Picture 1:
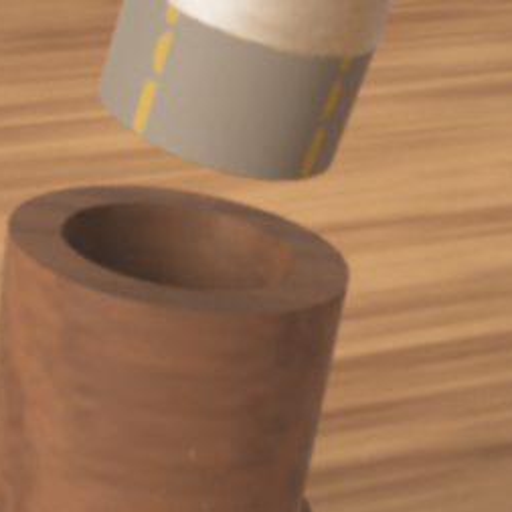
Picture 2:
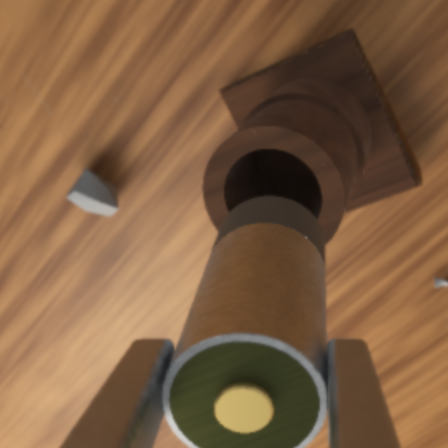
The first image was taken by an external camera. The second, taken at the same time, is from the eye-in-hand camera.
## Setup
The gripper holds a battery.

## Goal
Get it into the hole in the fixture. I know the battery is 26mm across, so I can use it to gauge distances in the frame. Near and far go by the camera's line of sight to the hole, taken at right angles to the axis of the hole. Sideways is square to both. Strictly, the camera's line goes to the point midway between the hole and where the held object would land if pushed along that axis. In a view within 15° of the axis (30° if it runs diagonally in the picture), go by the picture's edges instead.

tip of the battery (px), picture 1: (216, 123)
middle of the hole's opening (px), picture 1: (179, 244)
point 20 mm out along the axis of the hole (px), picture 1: (207, 71)
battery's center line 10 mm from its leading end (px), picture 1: (245, 35)
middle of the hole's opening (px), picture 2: (272, 196)
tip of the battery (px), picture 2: (271, 244)
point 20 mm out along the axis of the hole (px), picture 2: (250, 228)
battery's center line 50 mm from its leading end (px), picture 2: (244, 404)
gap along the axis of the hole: 16.3 mm
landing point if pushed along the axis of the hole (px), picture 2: (286, 217)
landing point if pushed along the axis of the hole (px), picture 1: (192, 267)

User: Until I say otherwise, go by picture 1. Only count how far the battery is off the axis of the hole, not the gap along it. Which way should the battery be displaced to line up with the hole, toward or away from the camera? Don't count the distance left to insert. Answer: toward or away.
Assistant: away

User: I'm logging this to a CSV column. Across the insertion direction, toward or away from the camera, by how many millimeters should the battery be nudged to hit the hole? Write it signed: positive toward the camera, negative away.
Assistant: -6.5

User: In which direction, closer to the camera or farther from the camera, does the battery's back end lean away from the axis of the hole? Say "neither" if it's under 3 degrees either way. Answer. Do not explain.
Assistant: closer

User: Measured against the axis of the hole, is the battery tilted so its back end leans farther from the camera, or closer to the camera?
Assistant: closer

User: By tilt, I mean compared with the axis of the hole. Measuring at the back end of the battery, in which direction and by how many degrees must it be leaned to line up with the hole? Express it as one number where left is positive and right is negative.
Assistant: +8°
